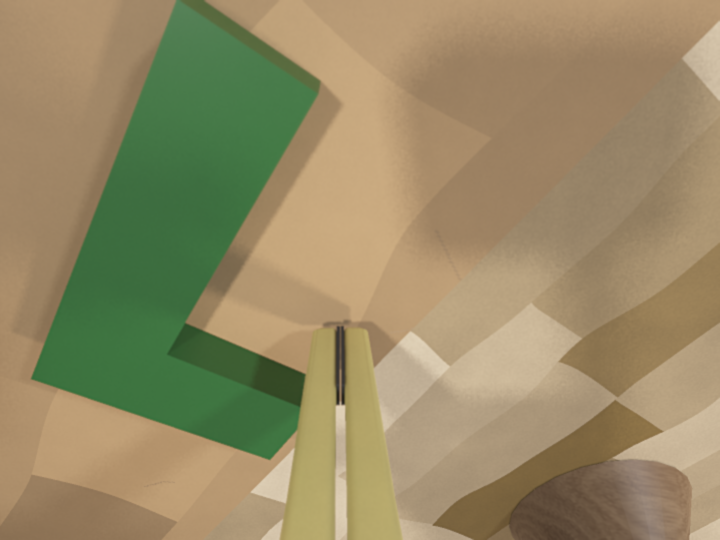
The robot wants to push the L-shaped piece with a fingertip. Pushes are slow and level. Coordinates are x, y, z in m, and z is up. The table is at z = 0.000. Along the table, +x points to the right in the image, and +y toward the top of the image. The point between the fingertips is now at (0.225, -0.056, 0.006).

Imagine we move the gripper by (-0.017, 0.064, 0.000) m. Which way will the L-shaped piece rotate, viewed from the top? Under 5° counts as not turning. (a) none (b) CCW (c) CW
b

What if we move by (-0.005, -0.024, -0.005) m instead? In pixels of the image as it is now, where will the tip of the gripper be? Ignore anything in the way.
(326, 382)

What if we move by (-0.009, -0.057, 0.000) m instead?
(318, 460)

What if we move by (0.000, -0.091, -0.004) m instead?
(345, 501)
